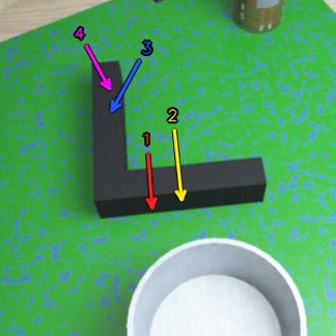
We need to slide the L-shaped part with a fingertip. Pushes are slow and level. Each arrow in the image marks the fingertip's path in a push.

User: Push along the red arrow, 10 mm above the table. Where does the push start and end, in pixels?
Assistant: From (148, 154) to (152, 207)

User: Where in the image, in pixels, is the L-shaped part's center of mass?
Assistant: (146, 157)

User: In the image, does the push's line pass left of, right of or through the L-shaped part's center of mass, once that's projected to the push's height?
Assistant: Through it

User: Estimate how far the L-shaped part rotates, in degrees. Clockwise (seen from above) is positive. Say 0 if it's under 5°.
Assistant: 0
